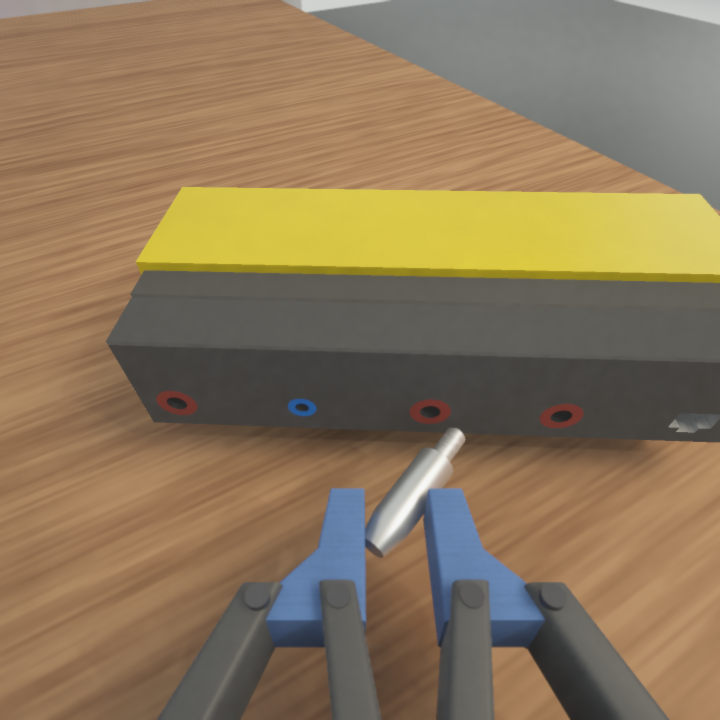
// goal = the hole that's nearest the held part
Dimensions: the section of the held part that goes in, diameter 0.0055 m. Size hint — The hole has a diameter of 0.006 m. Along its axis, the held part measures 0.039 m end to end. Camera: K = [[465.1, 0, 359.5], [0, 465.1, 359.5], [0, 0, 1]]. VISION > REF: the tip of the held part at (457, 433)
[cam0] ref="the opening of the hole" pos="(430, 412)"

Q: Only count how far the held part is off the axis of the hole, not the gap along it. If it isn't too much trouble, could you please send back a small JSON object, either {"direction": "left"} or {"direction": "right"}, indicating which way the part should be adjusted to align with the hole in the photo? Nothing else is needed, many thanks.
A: {"direction": "left"}
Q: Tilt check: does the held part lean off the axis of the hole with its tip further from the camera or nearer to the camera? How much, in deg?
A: 7 deg further
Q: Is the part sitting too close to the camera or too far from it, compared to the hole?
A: Too close
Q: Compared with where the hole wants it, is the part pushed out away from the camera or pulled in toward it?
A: Pulled in
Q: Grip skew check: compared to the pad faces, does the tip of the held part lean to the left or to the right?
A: right
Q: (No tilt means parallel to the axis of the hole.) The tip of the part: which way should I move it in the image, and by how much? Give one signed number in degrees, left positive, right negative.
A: 34°
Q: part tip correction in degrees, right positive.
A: -34
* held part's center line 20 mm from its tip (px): (417, 487)
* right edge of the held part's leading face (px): (464, 436)
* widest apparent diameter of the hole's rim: 21 px
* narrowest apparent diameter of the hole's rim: 12 px
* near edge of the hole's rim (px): (429, 405)
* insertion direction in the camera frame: [0.05, -0.74, 0.67]
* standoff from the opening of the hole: 9 mm
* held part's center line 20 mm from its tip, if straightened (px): (465, 503)
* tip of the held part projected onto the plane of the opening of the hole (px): (454, 405)
